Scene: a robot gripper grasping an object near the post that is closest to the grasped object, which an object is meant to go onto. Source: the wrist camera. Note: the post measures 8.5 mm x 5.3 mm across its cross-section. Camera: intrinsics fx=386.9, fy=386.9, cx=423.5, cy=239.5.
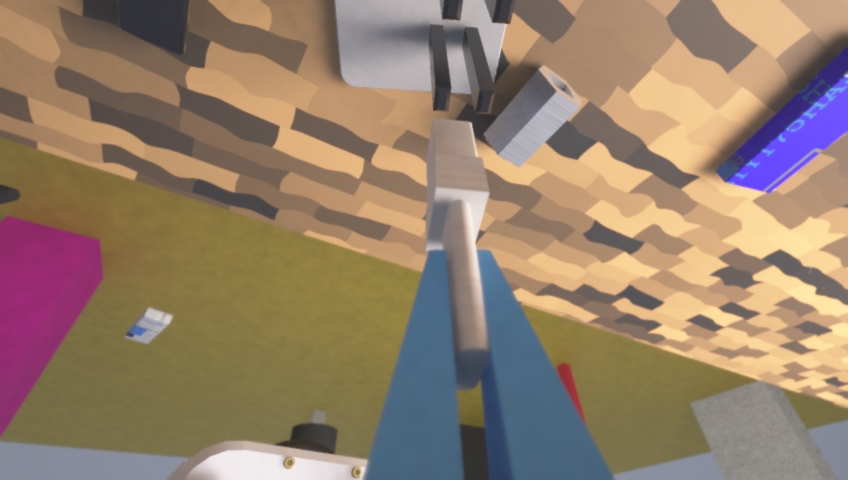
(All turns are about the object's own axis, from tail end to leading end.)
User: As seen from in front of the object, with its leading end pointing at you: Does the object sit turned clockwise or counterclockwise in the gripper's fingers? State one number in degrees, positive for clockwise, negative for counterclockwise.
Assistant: -7
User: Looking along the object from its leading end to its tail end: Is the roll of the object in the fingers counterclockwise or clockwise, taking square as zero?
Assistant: Counterclockwise
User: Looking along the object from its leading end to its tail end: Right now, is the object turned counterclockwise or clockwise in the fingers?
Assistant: Counterclockwise
